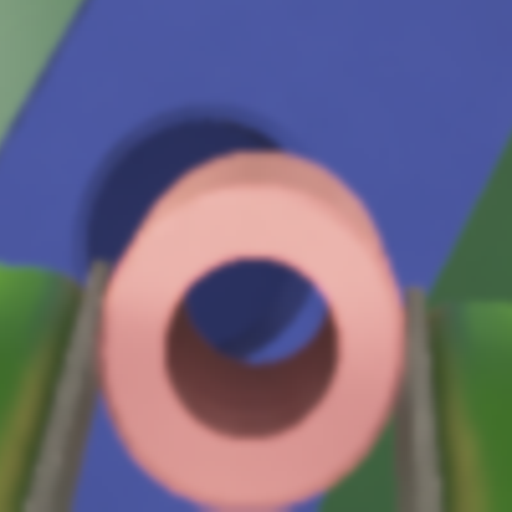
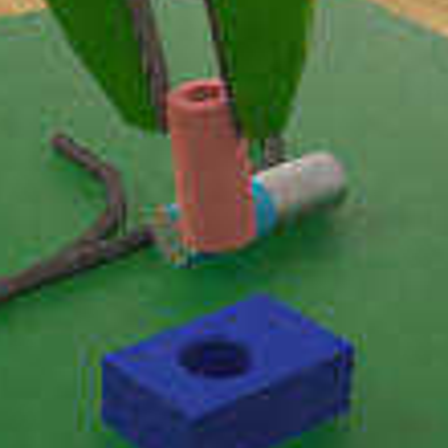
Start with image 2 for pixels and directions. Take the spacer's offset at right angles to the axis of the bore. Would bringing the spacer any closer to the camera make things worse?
Yes

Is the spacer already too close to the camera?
Yes

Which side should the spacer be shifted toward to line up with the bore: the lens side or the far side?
the far side

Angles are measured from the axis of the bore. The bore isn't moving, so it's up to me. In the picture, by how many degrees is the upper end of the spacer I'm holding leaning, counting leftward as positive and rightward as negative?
7°

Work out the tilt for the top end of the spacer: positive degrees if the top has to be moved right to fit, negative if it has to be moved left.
+7°
